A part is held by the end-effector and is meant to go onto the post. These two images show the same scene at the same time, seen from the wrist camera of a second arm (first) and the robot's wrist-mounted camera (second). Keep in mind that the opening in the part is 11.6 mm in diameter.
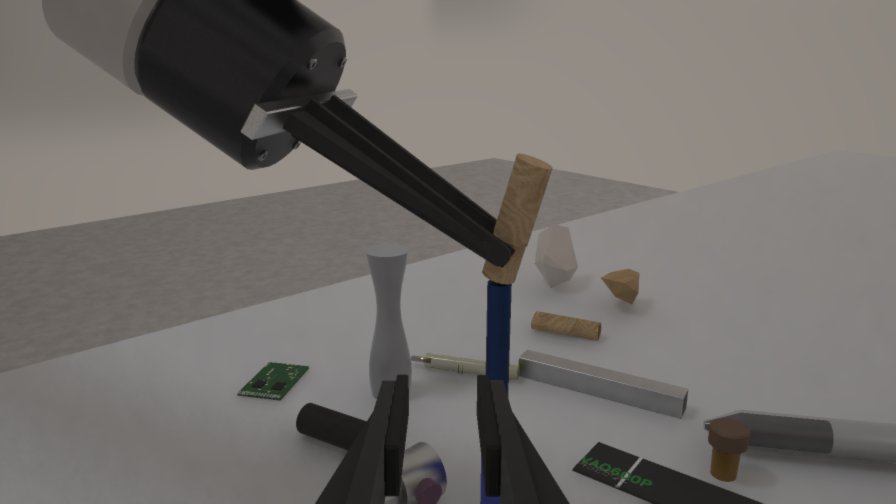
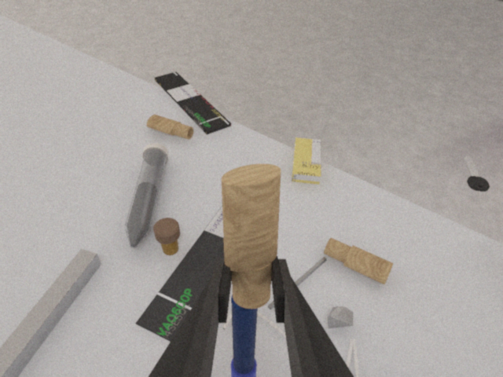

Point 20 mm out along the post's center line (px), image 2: (245, 267)
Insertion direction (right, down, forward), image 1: [0.00, 0.95, 0.30]
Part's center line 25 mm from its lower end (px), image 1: (514, 223)
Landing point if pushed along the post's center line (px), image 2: (251, 297)
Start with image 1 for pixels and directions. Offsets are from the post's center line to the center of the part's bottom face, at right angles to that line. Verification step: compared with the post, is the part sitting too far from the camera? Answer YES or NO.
NO
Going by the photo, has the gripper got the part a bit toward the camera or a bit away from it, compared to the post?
A bit toward the camera, 2.5 mm.
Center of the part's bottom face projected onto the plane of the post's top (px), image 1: (498, 281)
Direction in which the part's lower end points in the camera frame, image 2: [-0.01, 0.87, 0.48]
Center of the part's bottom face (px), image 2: (251, 294)
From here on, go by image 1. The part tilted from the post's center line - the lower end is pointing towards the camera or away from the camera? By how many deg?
1.0 degrees away
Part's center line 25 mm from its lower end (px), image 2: (251, 243)
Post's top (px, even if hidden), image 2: (244, 296)
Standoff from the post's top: 2.0 mm
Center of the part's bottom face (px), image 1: (498, 276)
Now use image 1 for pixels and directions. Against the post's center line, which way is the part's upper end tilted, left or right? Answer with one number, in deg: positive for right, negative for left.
14.9
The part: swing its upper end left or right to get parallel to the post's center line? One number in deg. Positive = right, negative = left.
-14.9
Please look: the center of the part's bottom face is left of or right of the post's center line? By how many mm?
0.6 mm left
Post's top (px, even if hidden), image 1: (499, 279)
